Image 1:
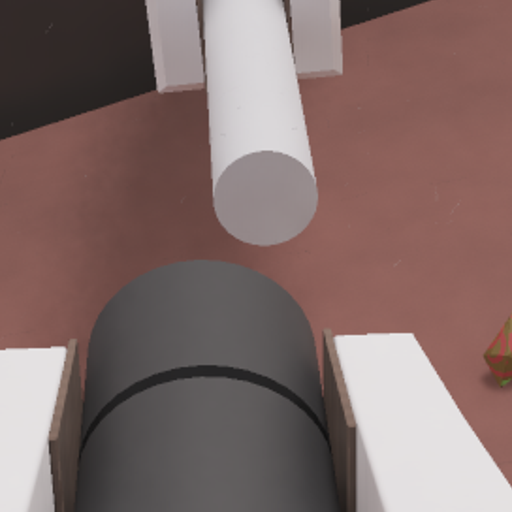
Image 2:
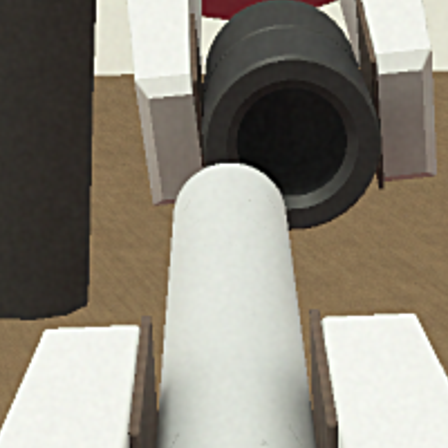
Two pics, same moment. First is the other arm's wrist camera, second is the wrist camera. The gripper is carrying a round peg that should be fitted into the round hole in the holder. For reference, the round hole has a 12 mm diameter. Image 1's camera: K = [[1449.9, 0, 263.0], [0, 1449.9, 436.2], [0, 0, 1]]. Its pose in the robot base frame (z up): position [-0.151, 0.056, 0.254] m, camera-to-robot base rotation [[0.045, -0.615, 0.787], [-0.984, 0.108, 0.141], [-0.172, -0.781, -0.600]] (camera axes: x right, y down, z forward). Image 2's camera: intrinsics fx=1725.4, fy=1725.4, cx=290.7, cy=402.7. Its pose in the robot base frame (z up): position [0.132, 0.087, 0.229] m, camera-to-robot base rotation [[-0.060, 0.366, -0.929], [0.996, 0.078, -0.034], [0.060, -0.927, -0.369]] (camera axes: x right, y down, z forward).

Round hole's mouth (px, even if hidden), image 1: (202, 357)
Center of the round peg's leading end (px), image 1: (265, 199)
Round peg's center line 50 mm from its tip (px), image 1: (244, 20)
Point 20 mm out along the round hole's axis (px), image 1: (198, 244)
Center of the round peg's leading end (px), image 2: (229, 217)
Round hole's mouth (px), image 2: (292, 145)
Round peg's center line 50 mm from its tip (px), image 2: (235, 436)
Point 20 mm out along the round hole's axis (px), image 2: (300, 196)
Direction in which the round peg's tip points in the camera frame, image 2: [-0.04, -0.39, 0.92]
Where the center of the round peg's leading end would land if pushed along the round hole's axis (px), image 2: (227, 144)
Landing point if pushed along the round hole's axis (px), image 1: (283, 346)
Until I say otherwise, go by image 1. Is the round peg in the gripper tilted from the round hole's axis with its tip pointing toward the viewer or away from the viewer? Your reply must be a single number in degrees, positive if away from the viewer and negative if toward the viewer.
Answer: 0
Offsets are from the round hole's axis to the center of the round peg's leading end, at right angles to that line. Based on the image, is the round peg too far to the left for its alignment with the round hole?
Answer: No
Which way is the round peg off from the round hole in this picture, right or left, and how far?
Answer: Right, 6.9 mm
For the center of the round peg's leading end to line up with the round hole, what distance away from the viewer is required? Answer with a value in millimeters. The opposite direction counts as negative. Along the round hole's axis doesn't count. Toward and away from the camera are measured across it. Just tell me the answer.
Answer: 0.6
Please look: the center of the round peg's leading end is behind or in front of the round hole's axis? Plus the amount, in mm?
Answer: In front, 0.6 mm
